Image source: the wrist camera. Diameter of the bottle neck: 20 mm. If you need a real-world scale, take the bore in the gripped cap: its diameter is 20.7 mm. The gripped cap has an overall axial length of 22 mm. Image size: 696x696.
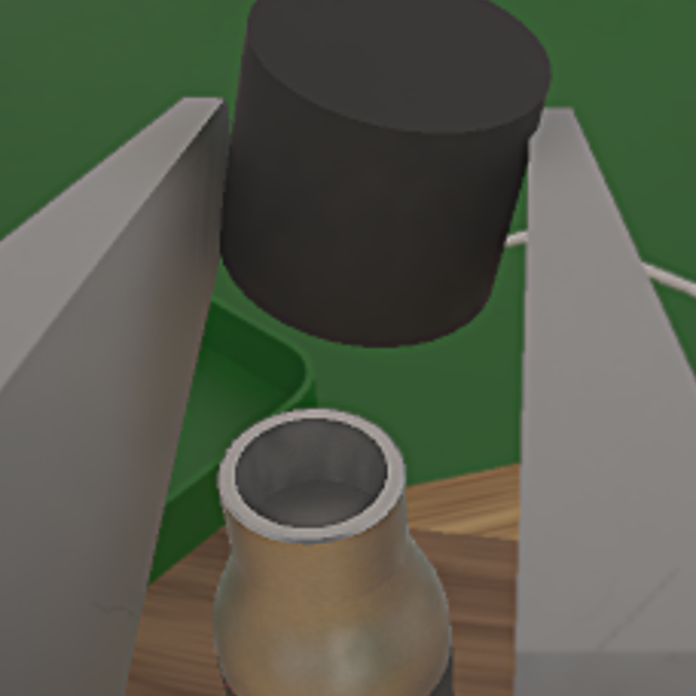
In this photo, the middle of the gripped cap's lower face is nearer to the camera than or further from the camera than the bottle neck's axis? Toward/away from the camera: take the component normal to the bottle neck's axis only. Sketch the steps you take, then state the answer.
Leading end at (357, 253), bottle neck at (310, 471)
Gap along the axis ≈ 35.4 mm
Pushed straight on, it lands at (377, 516)
Its miss has a component of 50.5 px nearer to the camera
Scale that way ≈ 6.96 px/mm
Offset = 50.5 / 6.96 = 7.3 mm
Answer: nearer
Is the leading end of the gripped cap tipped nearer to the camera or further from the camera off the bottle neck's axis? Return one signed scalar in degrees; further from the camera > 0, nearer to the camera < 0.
3
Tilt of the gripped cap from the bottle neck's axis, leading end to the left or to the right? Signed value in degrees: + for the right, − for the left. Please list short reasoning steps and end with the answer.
Leading end at (357, 253)
20 mm back along its center line: (397, 60)
If it were straight, that would be at (345, 53)
The difference has a component of 51.0 px to the right
At about 12.67 px/mm, that's 51.0 / 12.67 = 4.0 mm
Its top leans asin(4.0 / 20) = 12° that way, so its leading end points to the left
Answer: -12
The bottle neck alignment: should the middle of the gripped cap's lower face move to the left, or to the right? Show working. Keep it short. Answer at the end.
Leading end at (357, 253), bottle neck at (310, 471)
Gap along the axis ≈ 35.4 mm
Pushed straight on, it lands at (377, 516)
Its miss has a component of 61.5 px to the right
Scale that way ≈ 9.56 px/mm
Offset = 61.5 / 9.56 = 6.4 mm
Answer: left
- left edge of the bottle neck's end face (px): (221, 477)
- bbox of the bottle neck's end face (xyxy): [221, 409, 400, 538]
